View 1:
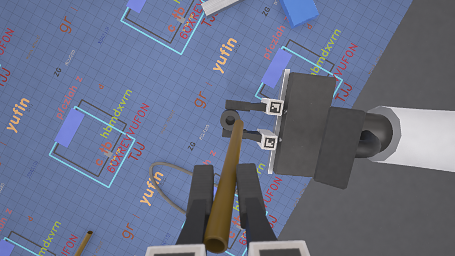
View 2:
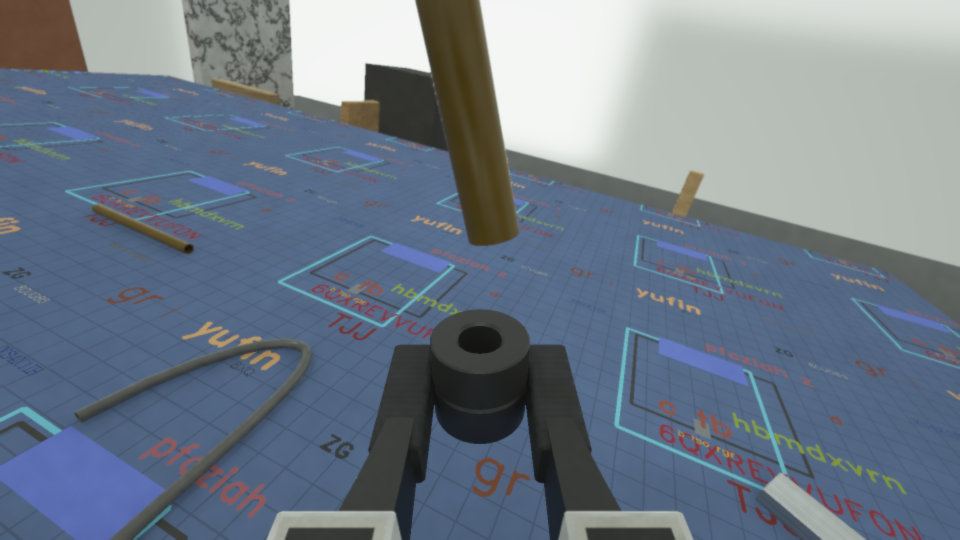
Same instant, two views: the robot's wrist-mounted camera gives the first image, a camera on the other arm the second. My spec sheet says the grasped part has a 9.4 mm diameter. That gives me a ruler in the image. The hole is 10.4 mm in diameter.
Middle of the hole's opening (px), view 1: (230, 120)
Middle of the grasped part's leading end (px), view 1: (239, 124)
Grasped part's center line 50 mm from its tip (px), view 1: (234, 148)
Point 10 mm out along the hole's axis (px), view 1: (230, 122)
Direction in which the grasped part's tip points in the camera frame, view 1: [0.13, -0.37, 0.92]
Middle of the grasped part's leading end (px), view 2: (493, 236)
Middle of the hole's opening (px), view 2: (480, 336)
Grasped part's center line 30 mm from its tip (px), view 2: (457, 50)
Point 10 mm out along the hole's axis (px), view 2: (480, 301)
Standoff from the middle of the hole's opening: 30 mm
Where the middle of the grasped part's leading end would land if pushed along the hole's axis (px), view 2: (491, 360)
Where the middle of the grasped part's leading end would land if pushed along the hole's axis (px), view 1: (237, 119)
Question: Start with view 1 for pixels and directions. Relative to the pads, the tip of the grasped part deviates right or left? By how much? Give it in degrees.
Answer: Right, 9.0 degrees
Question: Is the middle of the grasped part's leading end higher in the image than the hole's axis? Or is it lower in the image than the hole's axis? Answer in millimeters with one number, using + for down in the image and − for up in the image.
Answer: -2
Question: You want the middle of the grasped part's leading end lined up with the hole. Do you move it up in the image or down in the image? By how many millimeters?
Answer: Down, 2 mm
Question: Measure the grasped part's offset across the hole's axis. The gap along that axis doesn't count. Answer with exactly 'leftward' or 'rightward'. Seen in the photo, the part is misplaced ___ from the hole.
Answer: rightward
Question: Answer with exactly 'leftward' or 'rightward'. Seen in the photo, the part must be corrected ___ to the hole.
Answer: leftward
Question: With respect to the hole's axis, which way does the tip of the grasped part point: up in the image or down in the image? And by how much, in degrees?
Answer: Up, 10.7 degrees
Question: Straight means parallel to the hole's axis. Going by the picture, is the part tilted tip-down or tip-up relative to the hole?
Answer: tip-up
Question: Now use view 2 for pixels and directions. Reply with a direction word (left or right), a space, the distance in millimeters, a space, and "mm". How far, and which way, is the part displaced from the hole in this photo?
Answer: right 3 mm
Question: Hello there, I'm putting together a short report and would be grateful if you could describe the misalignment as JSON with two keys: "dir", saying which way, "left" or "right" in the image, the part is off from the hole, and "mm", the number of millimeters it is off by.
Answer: {"dir": "right", "mm": 3}
